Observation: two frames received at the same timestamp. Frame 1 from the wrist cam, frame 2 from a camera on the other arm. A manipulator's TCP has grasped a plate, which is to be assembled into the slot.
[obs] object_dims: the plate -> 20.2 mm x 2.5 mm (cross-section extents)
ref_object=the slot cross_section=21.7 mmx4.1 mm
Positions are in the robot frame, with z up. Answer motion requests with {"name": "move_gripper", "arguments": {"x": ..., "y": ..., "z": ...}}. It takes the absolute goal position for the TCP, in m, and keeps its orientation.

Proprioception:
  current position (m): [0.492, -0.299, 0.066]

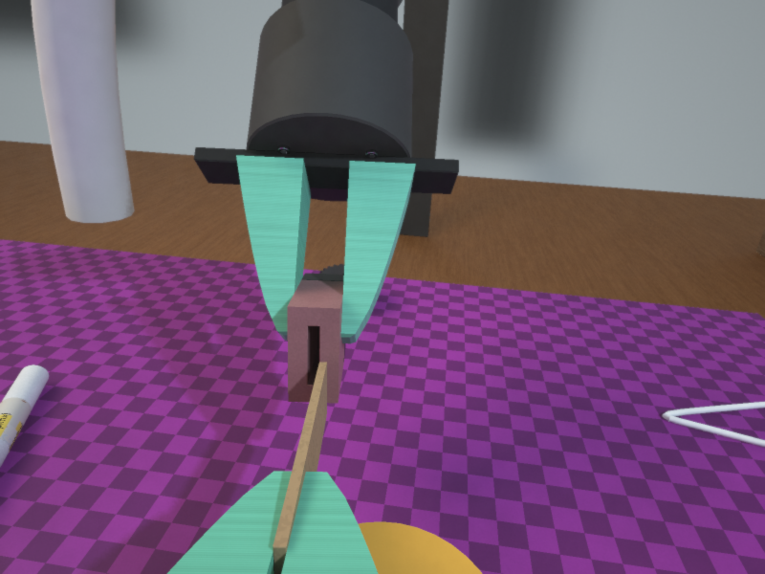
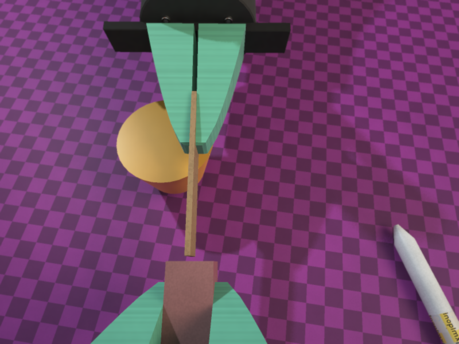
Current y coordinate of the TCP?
-0.299
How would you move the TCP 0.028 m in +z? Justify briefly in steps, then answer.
Now at [0.492, -0.299, 0.066]
Move by [0.000, 0.000, 0.028]
x: 0.492 + 0.000 = 0.492
y: -0.299 + 0.000 = -0.299
z: 0.066 + 0.028 = 0.094
Answer: {"name": "move_gripper", "arguments": {"x": 0.492, "y": -0.299, "z": 0.094}}
